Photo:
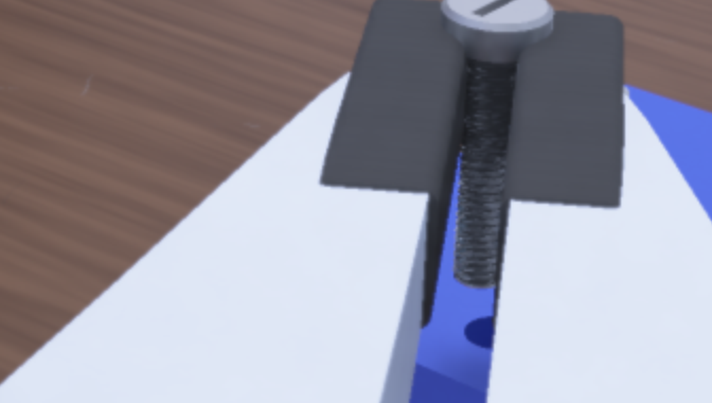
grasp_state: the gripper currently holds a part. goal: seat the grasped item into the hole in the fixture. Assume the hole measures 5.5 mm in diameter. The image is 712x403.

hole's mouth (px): (493, 332)
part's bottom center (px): (479, 276)
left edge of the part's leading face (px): (452, 274)
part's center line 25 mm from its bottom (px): (496, 21)
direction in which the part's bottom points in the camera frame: [-0.09, 0.91, 0.40]
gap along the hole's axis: 7 mm
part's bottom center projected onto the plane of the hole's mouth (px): (474, 344)
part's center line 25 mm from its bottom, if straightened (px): (497, 21)

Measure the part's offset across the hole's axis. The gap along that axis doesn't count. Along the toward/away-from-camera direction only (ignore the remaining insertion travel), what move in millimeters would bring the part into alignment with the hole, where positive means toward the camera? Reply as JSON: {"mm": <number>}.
{"mm": -2}
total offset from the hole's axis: 3 mm
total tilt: 0 deg
